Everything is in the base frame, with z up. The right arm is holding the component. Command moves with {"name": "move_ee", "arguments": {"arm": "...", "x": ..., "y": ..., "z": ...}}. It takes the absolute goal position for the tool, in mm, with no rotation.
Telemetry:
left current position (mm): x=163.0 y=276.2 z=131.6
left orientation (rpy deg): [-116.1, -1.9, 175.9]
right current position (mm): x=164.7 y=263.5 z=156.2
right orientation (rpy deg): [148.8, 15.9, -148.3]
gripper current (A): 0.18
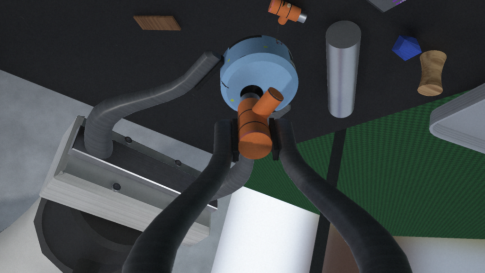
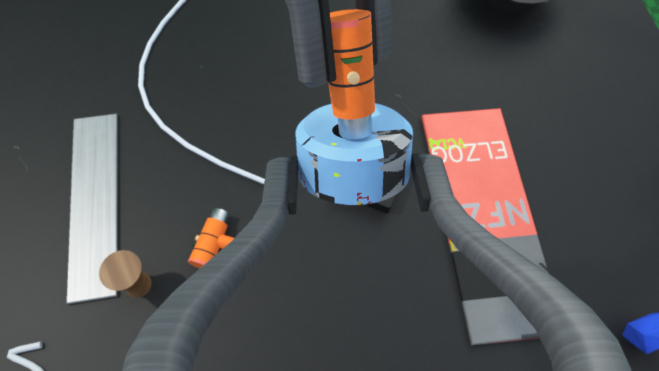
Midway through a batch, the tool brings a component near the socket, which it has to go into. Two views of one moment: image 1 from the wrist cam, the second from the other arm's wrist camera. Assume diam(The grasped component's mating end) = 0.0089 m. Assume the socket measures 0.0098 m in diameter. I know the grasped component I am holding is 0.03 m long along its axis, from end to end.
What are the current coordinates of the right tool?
x=164.7 y=263.5 z=156.2
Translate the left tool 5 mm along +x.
{"name": "move_ee", "arguments": {"arm": "left", "x": 168.0, "y": 276.2, "z": 131.6}}
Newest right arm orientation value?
[148.8, 15.9, -148.3]
